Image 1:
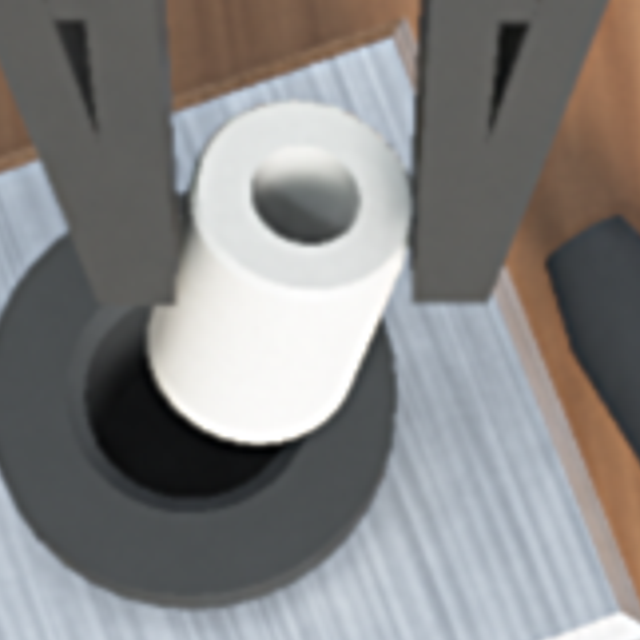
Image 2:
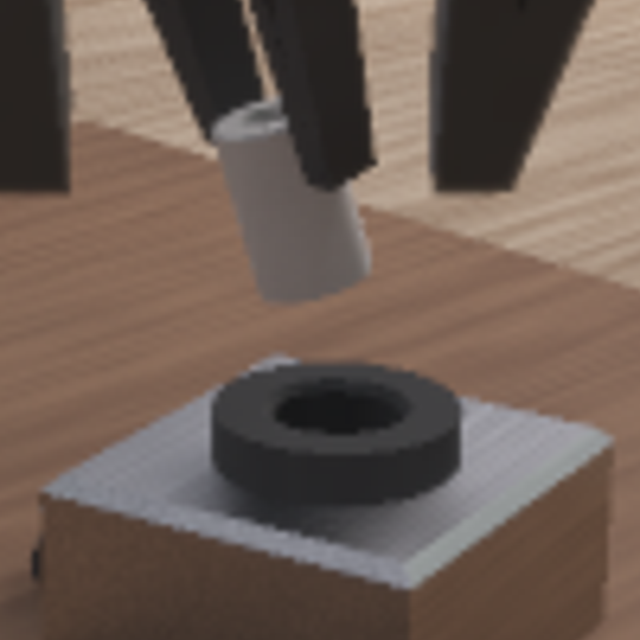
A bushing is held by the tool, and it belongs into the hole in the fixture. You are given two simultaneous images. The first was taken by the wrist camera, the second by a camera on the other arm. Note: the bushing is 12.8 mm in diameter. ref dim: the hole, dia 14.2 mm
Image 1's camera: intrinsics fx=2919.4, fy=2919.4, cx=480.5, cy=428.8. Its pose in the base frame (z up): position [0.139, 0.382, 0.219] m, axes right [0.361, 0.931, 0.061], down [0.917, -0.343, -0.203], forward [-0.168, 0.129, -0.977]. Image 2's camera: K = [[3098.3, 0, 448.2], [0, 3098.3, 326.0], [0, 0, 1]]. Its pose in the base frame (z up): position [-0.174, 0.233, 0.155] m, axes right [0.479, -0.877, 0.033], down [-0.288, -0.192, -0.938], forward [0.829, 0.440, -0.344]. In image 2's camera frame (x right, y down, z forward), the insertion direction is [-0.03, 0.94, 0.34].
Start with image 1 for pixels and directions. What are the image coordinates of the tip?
[252, 346]

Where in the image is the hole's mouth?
[190, 390]

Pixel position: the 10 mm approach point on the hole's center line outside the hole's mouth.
[185, 356]

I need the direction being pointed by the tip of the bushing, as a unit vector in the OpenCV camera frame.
[-0.22, 0.41, 0.88]

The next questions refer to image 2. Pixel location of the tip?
[315, 279]

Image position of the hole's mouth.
[337, 405]

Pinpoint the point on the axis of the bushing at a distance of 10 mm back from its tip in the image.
[291, 195]

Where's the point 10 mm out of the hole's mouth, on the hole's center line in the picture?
[339, 319]

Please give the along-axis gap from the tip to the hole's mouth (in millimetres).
13.3 mm

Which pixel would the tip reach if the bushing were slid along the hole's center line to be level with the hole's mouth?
[313, 394]

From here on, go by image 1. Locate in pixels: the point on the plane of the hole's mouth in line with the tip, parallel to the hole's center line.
[255, 392]

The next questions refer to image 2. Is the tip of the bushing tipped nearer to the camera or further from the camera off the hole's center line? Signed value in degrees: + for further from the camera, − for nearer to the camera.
0

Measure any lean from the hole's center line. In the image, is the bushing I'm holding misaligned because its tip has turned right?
Yes

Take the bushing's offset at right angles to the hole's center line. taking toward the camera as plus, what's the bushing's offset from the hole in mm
-3.3 mm

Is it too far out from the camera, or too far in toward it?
Too far out from the camera, 3.3 mm.
